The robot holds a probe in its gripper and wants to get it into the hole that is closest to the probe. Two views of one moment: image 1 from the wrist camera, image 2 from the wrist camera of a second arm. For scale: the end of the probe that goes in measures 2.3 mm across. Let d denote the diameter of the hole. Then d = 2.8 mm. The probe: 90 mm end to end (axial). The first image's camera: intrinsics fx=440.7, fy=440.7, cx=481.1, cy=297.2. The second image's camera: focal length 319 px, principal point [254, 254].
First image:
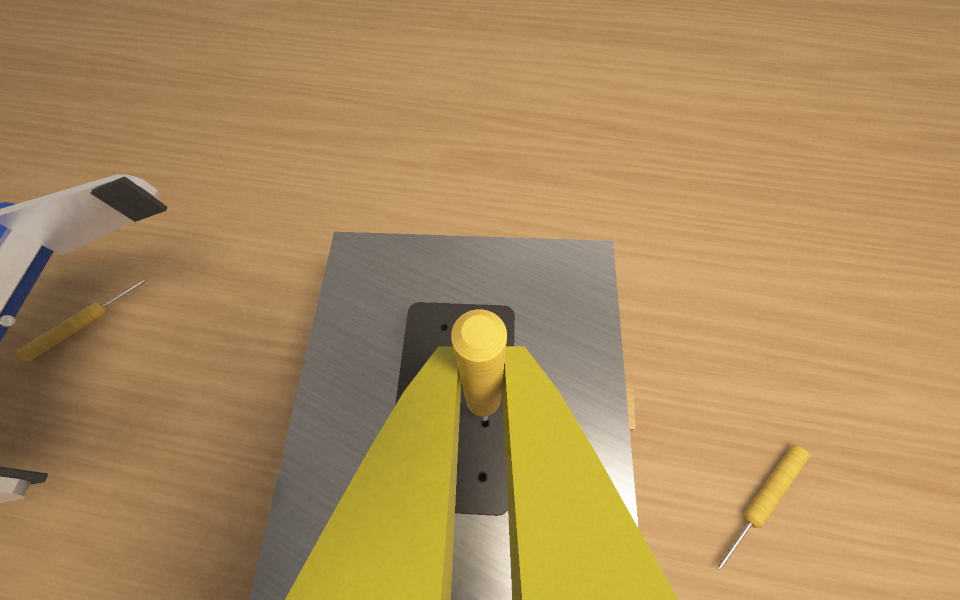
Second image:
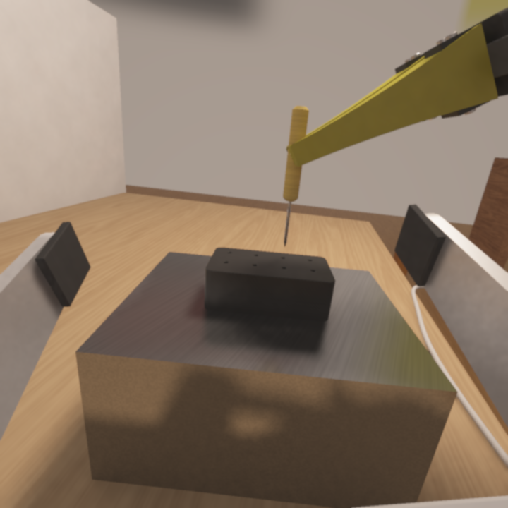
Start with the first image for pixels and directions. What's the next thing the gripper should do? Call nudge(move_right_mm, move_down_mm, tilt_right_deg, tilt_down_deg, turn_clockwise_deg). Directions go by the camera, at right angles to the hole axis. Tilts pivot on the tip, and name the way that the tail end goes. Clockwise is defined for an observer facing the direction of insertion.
nudge(0.0, -0.2, 0, 0, 0)
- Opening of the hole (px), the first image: [484, 422]
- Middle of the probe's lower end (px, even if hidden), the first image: [484, 419]
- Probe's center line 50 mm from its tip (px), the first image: [482, 385]
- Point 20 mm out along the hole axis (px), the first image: [484, 412]
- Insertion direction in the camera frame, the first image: [0.02, 0.42, 0.91]
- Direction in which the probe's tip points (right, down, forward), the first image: [0.02, 0.43, 0.90]
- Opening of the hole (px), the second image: [283, 257]
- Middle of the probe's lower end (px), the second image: [284, 246]
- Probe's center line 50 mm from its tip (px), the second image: [293, 173]
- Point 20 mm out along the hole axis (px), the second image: [286, 230]
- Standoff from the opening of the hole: 8.1 mm
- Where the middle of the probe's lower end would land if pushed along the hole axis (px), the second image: [283, 257]
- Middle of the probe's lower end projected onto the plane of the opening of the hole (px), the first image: [484, 423]
